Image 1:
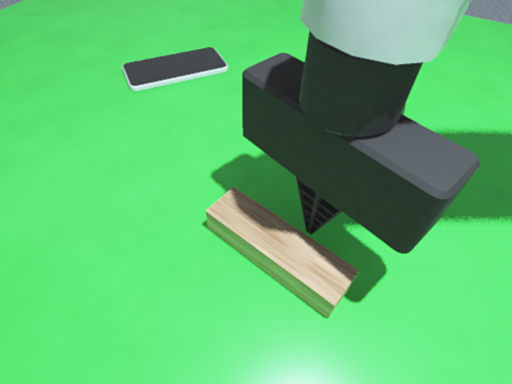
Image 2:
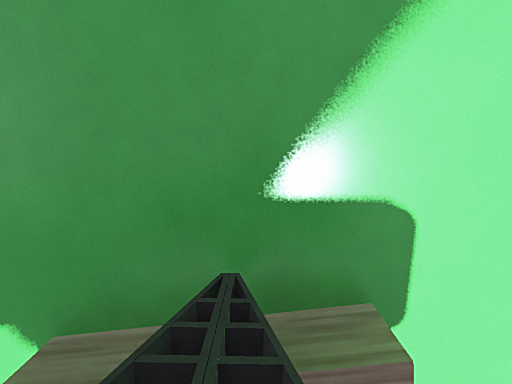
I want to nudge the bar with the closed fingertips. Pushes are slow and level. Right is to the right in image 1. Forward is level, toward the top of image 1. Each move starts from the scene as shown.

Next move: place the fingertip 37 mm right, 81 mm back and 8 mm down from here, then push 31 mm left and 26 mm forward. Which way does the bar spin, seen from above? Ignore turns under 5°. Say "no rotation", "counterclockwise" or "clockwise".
no rotation

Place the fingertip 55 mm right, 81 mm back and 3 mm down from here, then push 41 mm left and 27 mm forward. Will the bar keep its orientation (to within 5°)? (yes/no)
yes

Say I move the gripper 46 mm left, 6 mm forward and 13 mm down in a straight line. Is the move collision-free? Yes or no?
No

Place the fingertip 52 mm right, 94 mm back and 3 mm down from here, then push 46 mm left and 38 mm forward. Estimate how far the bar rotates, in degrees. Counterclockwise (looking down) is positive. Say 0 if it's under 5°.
0

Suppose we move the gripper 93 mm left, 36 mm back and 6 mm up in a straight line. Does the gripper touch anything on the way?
Yes.
